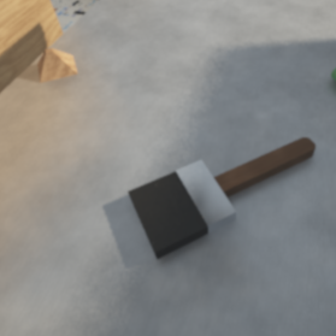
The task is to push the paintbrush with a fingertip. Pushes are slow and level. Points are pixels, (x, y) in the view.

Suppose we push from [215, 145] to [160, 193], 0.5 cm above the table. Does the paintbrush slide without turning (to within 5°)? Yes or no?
No
